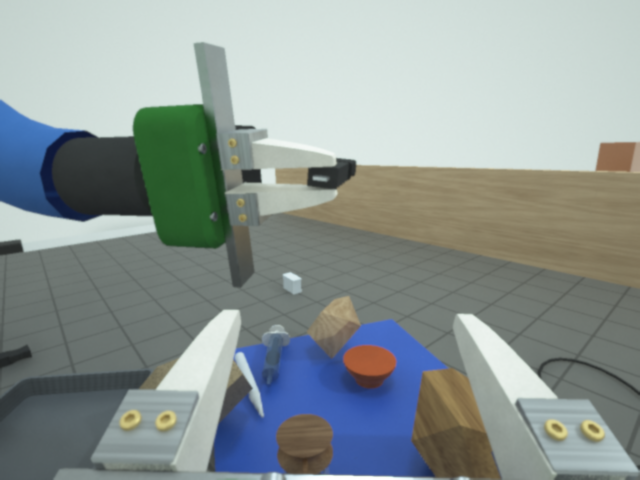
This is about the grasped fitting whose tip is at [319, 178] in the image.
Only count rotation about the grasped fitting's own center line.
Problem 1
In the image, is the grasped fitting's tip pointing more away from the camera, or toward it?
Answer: toward

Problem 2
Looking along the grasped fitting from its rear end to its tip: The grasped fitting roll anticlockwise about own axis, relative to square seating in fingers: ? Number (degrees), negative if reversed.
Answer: 7
